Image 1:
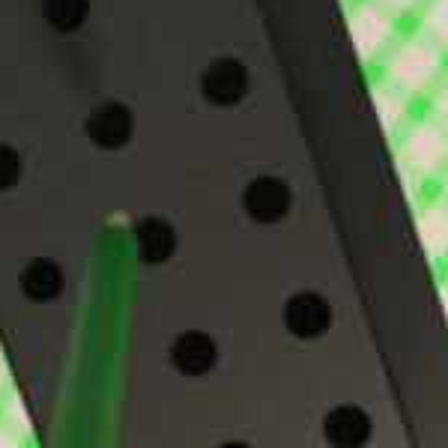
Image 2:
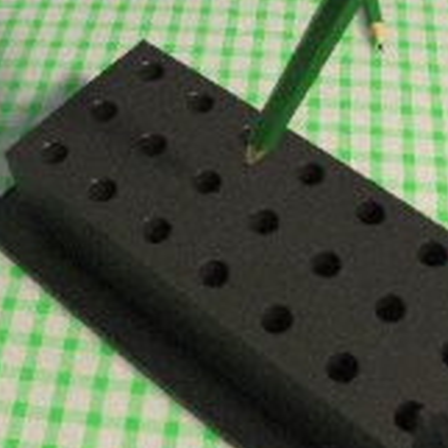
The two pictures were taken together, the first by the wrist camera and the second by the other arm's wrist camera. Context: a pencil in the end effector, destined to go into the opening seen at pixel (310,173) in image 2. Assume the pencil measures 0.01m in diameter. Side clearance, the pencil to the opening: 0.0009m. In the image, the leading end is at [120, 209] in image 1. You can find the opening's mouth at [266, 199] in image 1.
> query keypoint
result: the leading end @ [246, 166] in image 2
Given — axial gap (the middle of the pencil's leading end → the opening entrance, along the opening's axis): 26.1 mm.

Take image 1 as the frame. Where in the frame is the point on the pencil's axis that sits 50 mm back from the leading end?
[104, 304]
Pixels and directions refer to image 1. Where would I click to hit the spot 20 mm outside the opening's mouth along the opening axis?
[259, 205]
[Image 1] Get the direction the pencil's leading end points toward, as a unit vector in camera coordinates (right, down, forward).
[-0.02, -0.43, 0.90]
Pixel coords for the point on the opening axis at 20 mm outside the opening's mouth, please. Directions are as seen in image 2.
[313, 142]
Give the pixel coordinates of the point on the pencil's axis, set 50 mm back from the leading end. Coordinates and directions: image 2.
[286, 97]
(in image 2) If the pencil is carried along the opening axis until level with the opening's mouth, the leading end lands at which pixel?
[246, 206]
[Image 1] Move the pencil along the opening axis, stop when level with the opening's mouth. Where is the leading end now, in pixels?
[141, 201]
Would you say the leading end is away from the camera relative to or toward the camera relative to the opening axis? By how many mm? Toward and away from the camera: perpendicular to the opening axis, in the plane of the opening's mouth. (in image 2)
toward, 17.9 mm
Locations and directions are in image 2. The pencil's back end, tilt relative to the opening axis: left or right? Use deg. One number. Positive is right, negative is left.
15
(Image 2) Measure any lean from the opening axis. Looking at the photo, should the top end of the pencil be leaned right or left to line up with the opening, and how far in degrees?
Left, 15°
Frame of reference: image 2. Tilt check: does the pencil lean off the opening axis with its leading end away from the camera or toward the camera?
away
